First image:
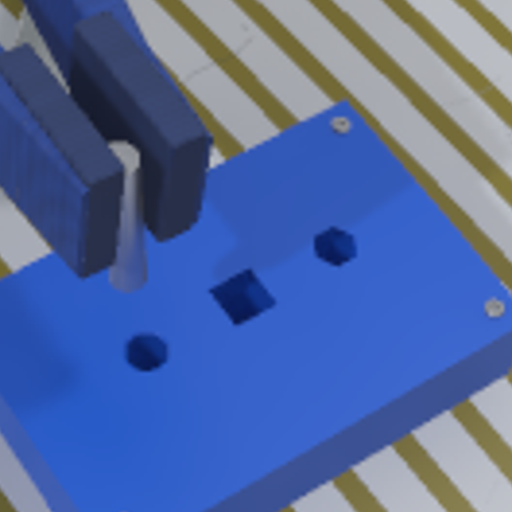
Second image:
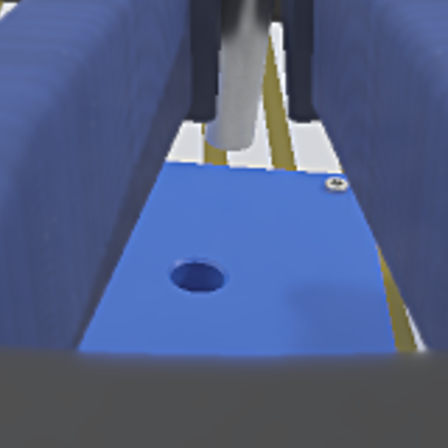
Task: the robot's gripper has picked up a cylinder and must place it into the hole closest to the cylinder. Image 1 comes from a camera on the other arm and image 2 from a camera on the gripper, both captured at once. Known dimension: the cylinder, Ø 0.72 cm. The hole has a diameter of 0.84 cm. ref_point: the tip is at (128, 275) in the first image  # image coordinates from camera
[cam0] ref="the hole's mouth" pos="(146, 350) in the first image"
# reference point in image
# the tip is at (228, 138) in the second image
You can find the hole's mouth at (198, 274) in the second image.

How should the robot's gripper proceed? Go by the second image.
Shift the cylinder 3 mm to the left and 2 mm further from the camera. Then slide it straight in.
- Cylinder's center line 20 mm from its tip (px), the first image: (123, 213)
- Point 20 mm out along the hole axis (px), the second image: (208, 167)
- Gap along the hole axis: 27 mm
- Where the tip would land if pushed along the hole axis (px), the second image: (213, 284)
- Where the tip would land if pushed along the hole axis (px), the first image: (129, 347)
